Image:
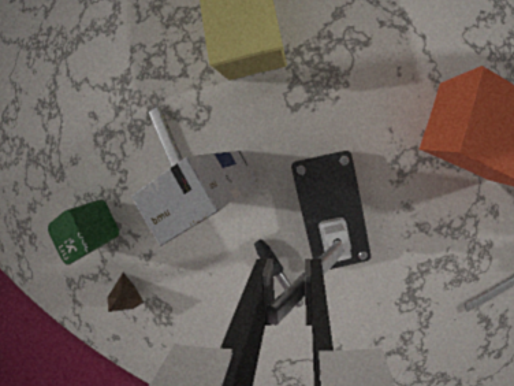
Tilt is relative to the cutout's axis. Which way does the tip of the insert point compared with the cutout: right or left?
Right

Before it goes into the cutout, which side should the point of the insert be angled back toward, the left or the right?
It should be angled back toward the left.

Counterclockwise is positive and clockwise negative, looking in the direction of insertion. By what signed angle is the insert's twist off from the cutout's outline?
-12°

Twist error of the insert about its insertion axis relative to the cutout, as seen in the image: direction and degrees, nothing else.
clockwise 12°

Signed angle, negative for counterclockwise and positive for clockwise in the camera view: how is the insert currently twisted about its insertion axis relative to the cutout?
12°
